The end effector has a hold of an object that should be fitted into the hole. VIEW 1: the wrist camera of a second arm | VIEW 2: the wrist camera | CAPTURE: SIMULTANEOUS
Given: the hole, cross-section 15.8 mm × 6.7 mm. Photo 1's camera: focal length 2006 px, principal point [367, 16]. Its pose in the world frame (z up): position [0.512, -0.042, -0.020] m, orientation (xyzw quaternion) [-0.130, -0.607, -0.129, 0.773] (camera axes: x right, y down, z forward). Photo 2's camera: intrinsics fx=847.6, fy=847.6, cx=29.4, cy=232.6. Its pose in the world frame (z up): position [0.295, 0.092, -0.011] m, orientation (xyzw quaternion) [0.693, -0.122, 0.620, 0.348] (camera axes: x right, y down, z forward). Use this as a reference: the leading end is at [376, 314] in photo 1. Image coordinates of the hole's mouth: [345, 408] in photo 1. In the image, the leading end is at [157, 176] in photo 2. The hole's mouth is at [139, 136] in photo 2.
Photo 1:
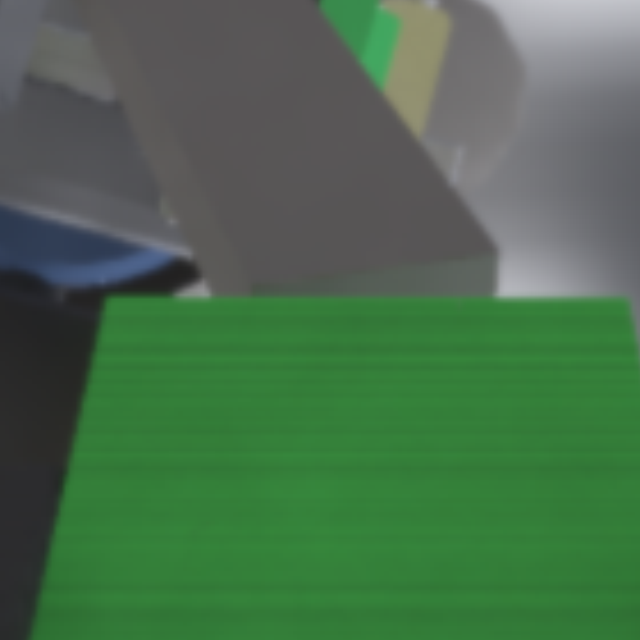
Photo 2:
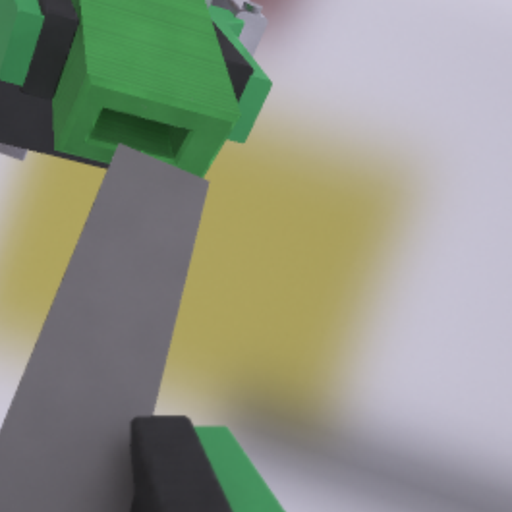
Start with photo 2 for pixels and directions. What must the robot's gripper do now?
Tilt the object's tail end 16° to the right and 9° away from the viewer, pivoting on its leading end. Roll it 2° clockwise, as seen from its tail end. Move the object 0.0017 m to the left and 0.0005 m toward the viewer. Then slide it straight in.
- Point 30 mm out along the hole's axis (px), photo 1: [350, 153]
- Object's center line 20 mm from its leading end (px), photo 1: [284, 161]
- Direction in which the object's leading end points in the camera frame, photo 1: [0.31, 0.39, -0.87]
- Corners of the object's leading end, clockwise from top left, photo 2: [119, 142], [209, 180], [193, 209], [106, 171]
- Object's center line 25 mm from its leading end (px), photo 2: [124, 275]
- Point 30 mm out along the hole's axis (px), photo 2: [160, 264]
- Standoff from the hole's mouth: 0.0102 m
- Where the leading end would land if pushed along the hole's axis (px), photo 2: [150, 137]
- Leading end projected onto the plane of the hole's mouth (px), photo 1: [377, 415]
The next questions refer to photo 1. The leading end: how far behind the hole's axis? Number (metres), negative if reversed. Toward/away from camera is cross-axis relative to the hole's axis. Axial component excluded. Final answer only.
+0.0004
